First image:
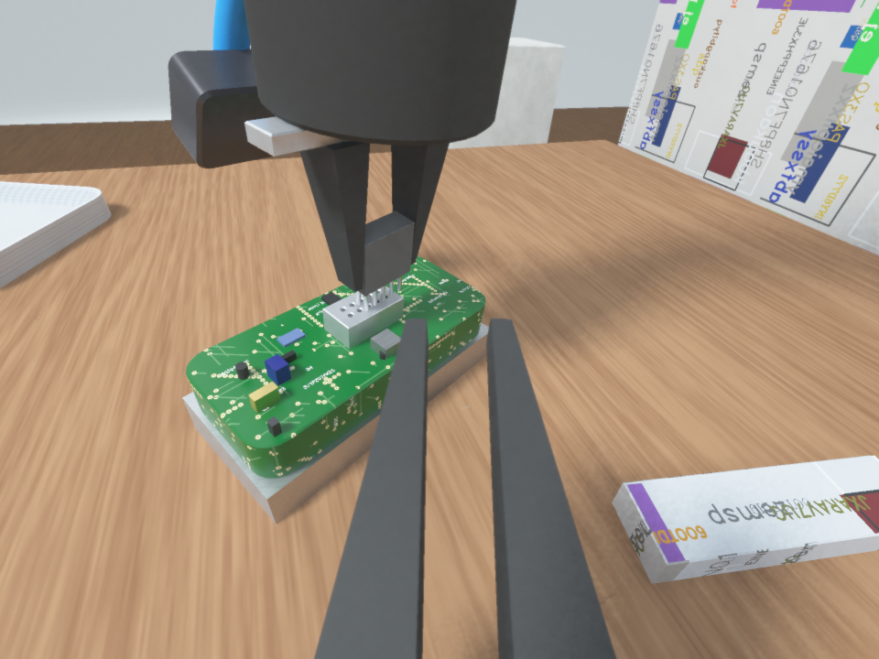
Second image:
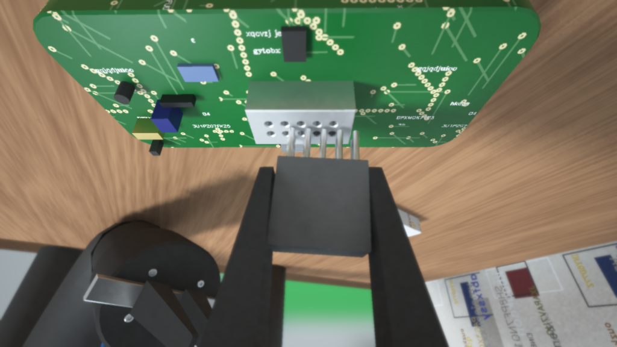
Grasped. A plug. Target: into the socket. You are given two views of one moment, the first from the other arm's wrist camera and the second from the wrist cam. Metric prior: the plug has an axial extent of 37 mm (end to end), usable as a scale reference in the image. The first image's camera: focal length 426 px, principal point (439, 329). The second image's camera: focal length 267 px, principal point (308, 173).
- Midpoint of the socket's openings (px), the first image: (364, 302)
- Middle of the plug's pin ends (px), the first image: (379, 296)
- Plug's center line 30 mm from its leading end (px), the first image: (380, 242)
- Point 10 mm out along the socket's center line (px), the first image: (364, 284)
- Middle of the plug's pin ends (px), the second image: (323, 134)
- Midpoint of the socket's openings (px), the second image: (301, 129)
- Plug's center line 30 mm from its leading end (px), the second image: (319, 225)
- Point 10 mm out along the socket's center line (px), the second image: (300, 155)
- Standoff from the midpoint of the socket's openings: 1.0 mm
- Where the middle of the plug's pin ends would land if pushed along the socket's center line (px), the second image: (323, 132)
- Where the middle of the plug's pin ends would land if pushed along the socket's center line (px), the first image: (379, 298)
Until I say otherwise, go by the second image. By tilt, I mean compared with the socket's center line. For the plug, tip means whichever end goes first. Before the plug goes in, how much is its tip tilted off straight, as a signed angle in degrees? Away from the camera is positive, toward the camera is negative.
-4°
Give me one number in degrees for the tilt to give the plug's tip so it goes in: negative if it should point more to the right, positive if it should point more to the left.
+3°
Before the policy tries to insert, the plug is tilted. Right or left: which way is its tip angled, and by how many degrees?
Right, 3 degrees
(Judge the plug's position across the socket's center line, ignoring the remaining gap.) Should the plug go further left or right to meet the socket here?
left
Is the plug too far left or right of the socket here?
right
